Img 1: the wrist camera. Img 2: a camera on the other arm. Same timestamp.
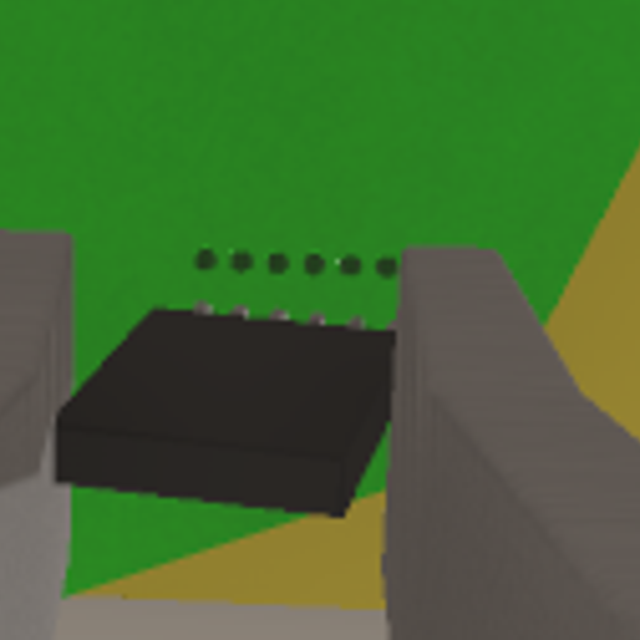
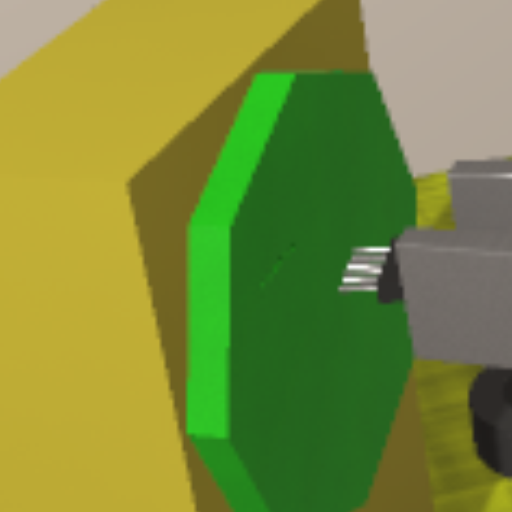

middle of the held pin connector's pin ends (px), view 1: (298, 317)
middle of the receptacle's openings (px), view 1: (295, 263)
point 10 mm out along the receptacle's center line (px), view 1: (297, 305)
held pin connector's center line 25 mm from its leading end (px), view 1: (213, 441)
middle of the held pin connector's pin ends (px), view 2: (347, 269)
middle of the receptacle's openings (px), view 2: (277, 265)
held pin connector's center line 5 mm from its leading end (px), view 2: (376, 269)
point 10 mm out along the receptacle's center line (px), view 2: (332, 268)
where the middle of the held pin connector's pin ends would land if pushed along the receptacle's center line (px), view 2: (277, 265)
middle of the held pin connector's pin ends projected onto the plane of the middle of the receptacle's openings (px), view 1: (295, 263)
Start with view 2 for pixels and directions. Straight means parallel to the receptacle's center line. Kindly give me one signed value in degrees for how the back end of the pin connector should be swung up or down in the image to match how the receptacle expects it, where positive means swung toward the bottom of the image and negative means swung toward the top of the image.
+5°
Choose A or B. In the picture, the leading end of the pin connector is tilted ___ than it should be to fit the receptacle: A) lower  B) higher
A
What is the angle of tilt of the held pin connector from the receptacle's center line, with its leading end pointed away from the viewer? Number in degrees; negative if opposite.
-10
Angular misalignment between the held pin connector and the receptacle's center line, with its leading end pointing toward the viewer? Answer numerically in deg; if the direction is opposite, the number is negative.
10
